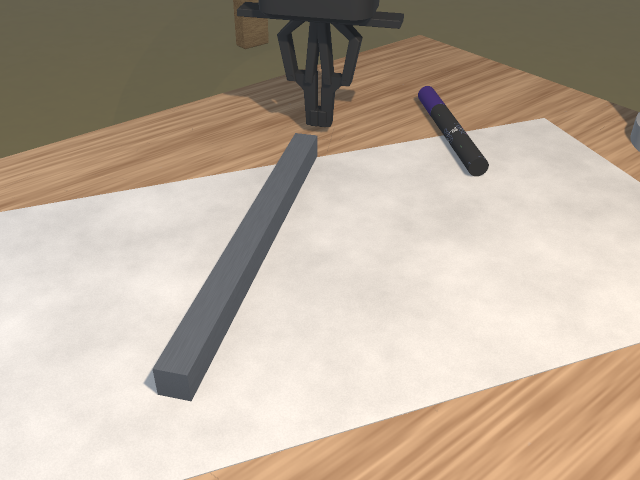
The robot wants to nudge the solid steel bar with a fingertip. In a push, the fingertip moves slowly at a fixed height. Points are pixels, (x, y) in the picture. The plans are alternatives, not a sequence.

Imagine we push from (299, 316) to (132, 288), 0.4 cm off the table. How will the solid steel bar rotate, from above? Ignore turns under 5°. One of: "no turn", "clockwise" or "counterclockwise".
clockwise

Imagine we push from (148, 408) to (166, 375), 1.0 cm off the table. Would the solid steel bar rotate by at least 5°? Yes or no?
No

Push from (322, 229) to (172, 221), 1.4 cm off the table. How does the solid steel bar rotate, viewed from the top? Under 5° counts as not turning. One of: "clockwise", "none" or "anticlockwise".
anticlockwise
